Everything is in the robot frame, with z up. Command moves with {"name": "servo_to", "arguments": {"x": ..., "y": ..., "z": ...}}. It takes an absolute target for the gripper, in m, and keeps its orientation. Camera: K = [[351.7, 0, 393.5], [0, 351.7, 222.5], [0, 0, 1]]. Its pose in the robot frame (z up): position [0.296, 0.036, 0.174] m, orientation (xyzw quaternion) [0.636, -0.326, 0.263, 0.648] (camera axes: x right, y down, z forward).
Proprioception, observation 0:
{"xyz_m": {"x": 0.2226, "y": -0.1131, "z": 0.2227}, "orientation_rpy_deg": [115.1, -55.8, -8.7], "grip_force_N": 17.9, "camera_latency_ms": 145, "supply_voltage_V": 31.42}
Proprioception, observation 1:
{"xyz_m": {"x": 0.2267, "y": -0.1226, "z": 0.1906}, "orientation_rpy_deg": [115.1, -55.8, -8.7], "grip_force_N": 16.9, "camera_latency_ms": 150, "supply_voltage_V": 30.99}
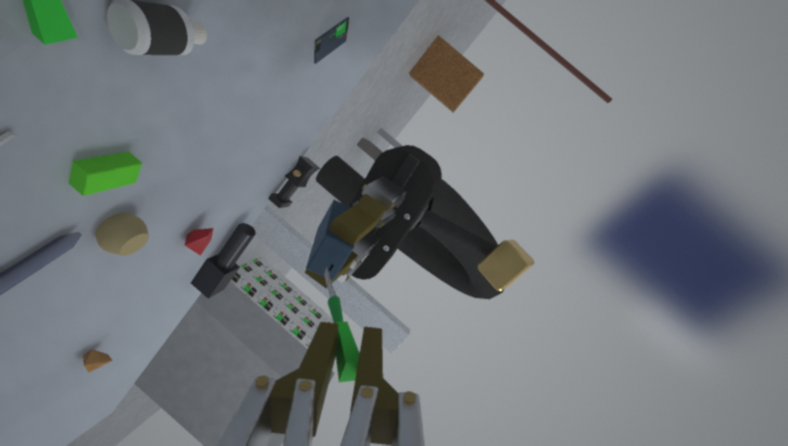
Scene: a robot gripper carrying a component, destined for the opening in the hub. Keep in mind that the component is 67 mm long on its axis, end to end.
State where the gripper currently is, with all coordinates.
{"x": 0.2267, "y": -0.1226, "z": 0.1906}

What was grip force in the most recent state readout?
16.9 N
